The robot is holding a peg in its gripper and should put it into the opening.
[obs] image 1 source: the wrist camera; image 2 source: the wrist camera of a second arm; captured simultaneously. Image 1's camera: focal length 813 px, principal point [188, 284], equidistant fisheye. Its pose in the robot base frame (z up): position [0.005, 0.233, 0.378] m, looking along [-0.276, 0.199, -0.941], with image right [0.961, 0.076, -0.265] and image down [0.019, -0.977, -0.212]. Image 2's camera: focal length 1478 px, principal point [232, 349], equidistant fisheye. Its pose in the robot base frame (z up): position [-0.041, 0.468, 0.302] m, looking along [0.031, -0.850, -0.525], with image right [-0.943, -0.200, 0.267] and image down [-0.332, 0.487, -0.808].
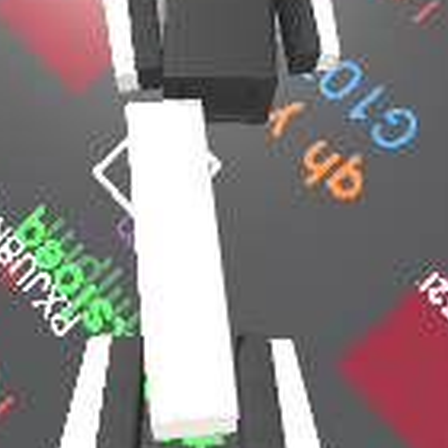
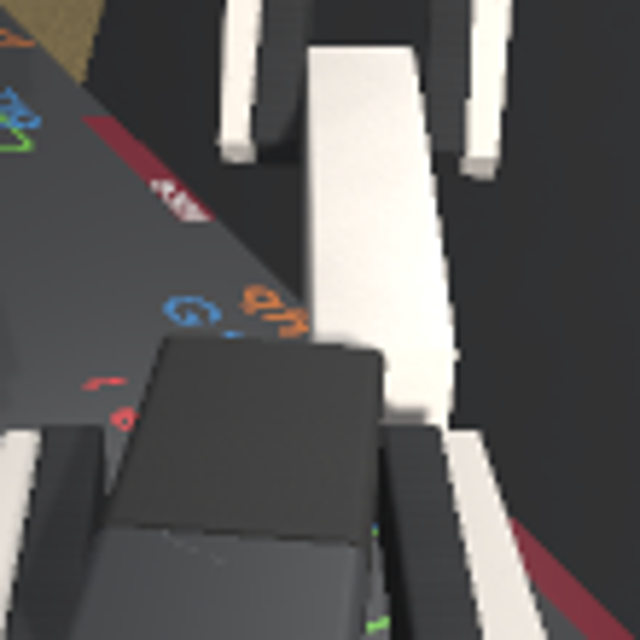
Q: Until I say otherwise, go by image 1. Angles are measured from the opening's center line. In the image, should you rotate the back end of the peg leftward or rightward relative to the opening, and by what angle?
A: Leftward, 6°
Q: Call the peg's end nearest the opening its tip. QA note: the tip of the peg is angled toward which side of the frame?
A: Left
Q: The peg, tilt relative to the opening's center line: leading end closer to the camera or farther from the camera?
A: farther
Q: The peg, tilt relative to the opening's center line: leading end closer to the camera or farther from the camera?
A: farther
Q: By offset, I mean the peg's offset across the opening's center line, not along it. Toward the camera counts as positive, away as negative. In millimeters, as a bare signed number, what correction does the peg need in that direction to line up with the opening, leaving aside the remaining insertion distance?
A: -1.9
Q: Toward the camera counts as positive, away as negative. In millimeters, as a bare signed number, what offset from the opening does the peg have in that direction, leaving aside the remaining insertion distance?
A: 1.9
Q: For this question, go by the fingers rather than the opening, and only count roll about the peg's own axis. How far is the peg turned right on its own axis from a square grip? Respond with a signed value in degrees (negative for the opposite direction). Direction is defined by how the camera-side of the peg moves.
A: -1
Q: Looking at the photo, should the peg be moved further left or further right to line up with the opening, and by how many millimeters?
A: Further right, 13.1 mm
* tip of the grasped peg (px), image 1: [165, 122]
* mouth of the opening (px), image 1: [218, 101]
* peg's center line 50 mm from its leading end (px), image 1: [183, 314]
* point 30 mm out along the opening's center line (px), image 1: [218, 216]
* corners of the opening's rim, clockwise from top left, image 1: [181, 85], [258, 86], [252, 117], [181, 116]
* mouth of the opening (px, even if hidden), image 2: [271, 434]
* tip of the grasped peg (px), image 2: [380, 401]
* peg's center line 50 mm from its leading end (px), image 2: [364, 177]
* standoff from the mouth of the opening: 6.7 mm
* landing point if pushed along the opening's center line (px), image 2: [377, 430]
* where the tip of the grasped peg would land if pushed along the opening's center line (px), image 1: [165, 98]
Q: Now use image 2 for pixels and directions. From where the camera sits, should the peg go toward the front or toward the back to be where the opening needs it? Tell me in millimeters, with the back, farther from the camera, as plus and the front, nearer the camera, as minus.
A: +2.9 mm
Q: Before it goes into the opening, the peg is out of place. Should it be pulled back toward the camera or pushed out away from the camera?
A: Pushed out
